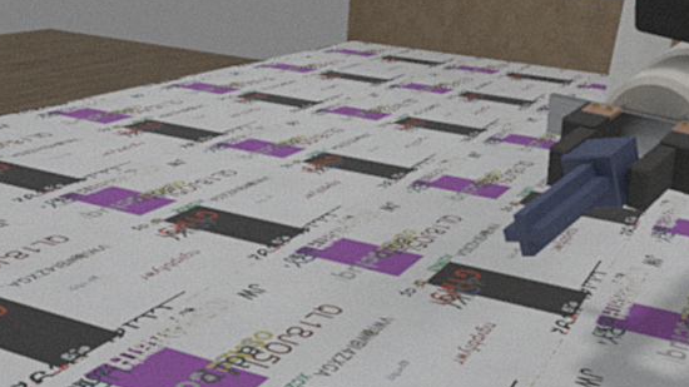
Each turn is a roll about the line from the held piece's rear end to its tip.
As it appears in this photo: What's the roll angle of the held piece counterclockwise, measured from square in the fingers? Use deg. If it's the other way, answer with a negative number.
+17.1
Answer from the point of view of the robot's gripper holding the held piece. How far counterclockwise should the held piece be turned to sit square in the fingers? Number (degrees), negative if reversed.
+17.1
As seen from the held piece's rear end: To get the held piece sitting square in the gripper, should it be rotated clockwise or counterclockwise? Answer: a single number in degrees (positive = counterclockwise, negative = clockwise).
+17.1
